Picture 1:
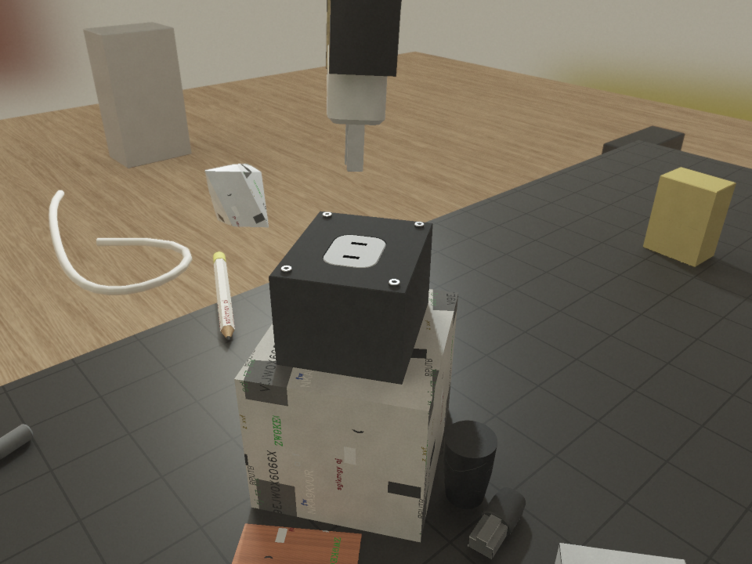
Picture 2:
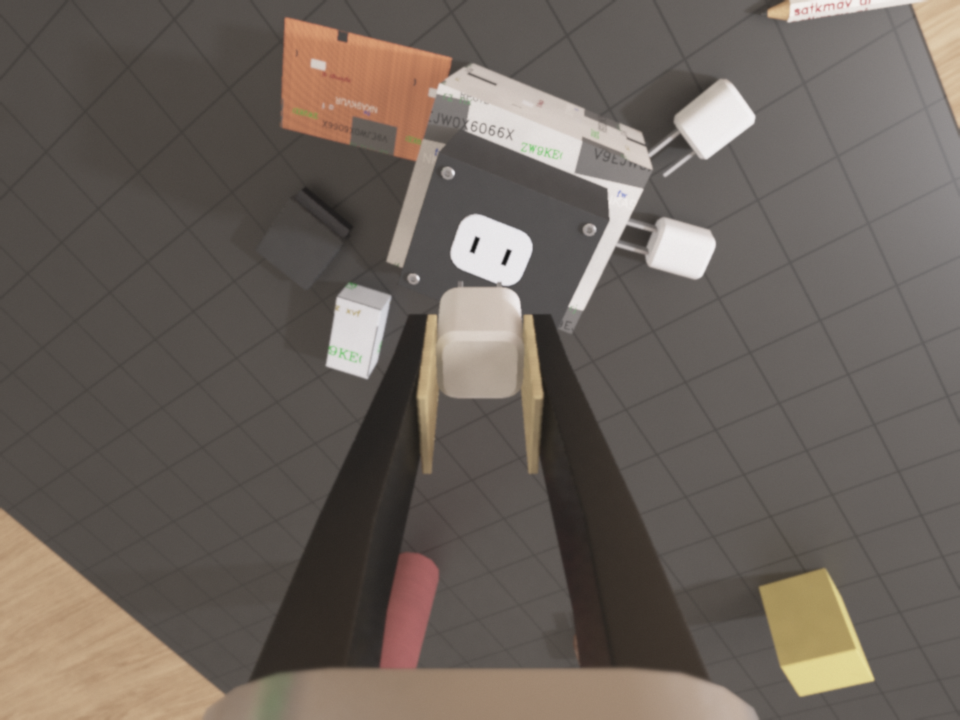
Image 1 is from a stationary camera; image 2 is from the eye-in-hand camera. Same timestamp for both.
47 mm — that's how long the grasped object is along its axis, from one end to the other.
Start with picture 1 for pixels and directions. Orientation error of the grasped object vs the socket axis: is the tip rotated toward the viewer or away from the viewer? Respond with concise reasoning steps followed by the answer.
If it were straight, the grasped object would be seen about 70° from end-on
It's seen about 79° from end-on
Its rear end leans 79 - 70 = 9° away from the viewer, so its tip points toward the viewer
=> Toward
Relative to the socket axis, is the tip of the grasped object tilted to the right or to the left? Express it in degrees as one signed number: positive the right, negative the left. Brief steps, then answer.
Tip at [353, 168]
30 mm back along its center line: [356, 89]
If it were straight, that would be at [352, 91]
The difference has a component of 3.5 px to the right
At about 2.65 px/mm, that's 3.5 / 2.65 = 1.3 mm
Its rear end leans asin(1.3 / 30) = 2° that way, so its tip points to the left
=> -2
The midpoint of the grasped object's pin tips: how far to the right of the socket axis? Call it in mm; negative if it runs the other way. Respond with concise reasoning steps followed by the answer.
Tip at [353, 168], socket at [355, 250]
Gap along the axis ≈ 36.0 mm
Pushed straight in, it lands at [354, 248]
Its miss has a component of 0.7 px to the left
Scale that way ≈ 2.35 px/mm
Offset = 0.7 / 2.35 = 0.3 mm
=> -0.3
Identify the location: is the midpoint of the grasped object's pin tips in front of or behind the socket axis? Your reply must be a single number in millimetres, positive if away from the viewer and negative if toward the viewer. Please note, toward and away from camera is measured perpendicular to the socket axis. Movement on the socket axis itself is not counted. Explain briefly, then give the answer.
Picture 1: tip at [353, 168], socket at [355, 250]
Picture 2: tip at [479, 289], socket at [490, 251]
Let g be the gap along the axis, d the offset away from picture 1's camera, and s the offset to the right in picture 1
s ≈ -0.3 mm
In picture 1 it looks 32.6 mm out along the axis: 0.89 g + 0.46 d = 32.6
In picture 2 it looks 1.3 mm across the axis (right is positive): 0.96 d + 0.27 s = 1.3
Solving: g = 35.9 mm, d = 1.4 mm
=> +1.4
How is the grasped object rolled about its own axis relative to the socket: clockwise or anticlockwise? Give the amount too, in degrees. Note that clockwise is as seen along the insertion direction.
Anticlockwise, 19°
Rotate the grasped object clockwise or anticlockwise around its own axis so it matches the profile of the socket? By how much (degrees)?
Clockwise, 19°
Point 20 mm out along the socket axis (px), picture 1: [354, 206]
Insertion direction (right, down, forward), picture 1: [-0.01, 0.87, 0.50]
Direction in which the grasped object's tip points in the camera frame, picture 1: [-0.05, 0.93, 0.36]
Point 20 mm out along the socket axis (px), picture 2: [482, 271]
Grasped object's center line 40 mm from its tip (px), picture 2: [480, 355]
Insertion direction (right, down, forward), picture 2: [0.15, -0.49, 0.86]
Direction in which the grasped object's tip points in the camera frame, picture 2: [0.00, -0.55, 0.84]
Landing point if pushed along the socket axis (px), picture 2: [494, 250]
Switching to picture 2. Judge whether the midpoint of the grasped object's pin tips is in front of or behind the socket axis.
In front
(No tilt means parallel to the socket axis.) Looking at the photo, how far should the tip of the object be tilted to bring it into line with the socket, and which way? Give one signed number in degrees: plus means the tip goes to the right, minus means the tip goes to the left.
9°
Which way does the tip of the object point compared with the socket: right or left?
Left
